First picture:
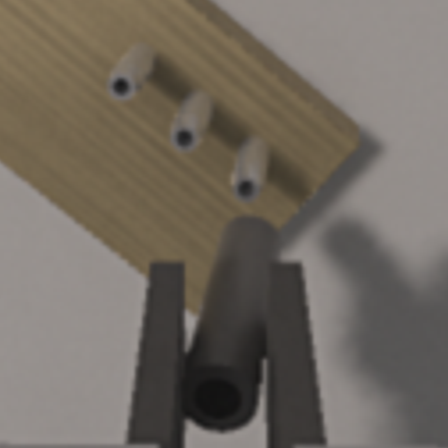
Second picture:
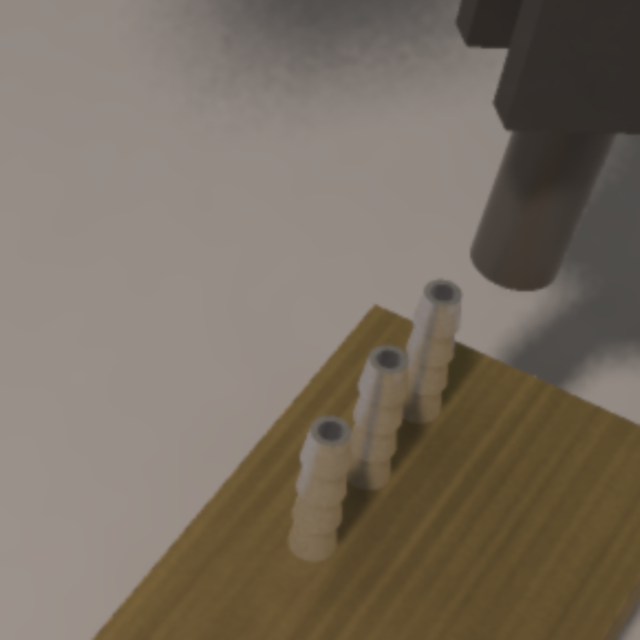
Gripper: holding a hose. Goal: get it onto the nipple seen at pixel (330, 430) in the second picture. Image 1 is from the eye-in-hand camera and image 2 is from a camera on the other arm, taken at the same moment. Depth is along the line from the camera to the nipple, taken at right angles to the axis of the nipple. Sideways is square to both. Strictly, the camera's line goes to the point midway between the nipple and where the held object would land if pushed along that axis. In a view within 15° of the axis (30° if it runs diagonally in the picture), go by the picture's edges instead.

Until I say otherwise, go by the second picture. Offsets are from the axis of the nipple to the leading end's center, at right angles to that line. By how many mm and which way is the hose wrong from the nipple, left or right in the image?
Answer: 13.6 mm right

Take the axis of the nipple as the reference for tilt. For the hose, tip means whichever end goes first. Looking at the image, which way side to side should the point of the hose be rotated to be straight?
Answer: Right

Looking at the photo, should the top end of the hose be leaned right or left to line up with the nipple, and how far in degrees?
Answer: Left, 5°

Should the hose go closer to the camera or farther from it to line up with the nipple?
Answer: Closer

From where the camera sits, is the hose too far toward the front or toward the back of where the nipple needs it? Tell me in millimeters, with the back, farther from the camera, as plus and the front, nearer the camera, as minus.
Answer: +24.8 mm

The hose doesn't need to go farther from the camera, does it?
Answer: No, it doesn't.
